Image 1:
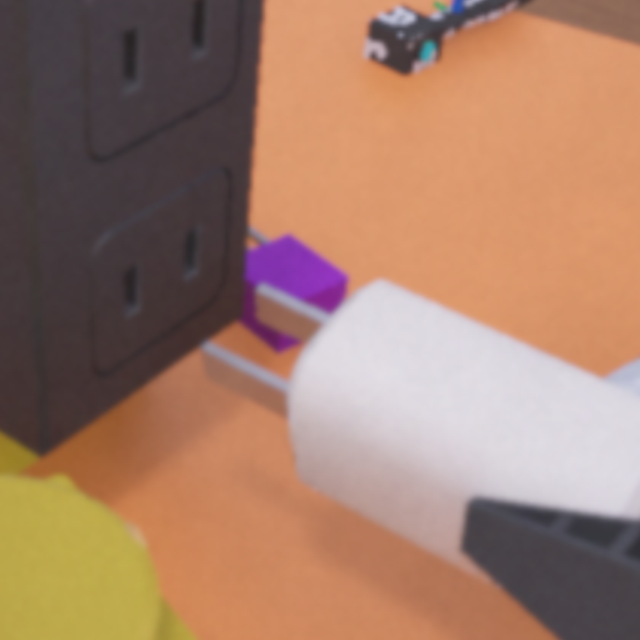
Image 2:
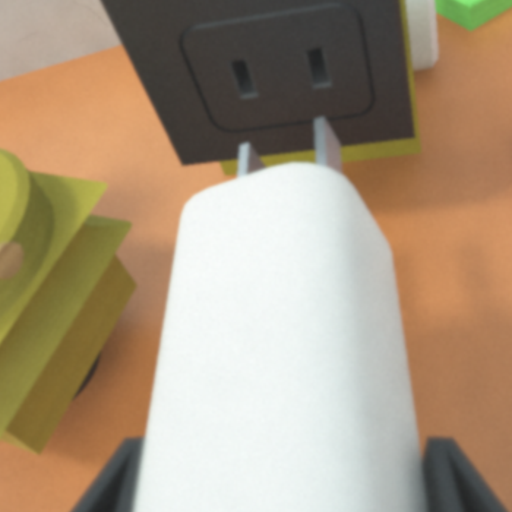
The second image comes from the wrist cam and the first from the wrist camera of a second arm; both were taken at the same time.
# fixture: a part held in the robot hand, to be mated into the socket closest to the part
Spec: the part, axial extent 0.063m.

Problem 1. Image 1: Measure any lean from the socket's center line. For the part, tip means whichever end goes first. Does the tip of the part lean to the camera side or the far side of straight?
It leans to the camera side, by 2°.
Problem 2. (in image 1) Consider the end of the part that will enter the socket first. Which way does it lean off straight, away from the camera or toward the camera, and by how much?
Toward the camera, 2°
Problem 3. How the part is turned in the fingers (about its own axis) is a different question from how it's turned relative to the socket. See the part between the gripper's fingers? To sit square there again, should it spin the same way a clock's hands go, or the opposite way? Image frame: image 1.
It should spin the same way as a clock's hands, by 26°.
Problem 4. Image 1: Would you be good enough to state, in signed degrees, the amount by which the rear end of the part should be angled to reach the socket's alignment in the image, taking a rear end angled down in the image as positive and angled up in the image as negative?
+2°
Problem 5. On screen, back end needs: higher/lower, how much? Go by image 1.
Lower, 2°
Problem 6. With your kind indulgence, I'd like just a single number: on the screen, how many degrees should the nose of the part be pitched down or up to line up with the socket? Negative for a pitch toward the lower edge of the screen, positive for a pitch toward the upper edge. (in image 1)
+2°
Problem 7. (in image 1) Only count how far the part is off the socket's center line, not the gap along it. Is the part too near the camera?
No
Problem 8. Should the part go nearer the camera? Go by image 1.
Yes
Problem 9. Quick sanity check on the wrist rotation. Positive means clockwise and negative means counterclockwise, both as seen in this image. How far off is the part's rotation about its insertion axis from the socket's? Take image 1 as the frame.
-13°
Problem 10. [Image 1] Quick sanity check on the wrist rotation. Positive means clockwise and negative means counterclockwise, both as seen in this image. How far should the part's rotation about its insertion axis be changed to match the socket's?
13°
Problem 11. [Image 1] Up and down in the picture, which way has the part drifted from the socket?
Down
